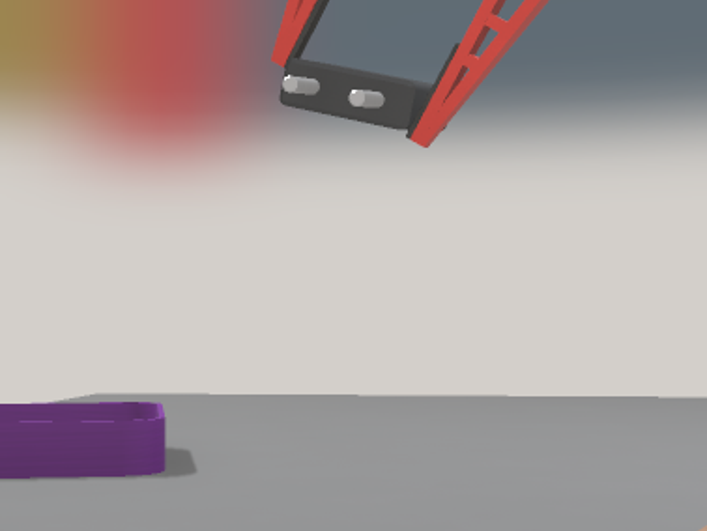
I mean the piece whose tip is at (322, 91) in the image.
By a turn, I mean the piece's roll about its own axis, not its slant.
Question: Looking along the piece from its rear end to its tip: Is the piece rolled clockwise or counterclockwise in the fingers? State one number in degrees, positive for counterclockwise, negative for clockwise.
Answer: -17.0
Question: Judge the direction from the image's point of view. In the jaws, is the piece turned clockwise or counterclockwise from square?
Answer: Counterclockwise
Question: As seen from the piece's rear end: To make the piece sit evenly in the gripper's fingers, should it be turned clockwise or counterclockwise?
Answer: Counterclockwise
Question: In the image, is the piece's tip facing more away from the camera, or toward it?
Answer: Toward
